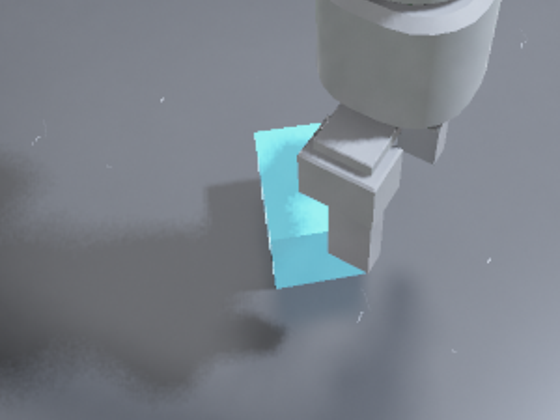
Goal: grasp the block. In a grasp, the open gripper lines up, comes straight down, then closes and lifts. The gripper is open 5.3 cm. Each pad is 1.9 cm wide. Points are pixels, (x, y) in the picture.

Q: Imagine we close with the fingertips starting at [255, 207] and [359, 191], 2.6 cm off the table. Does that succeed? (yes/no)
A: yes
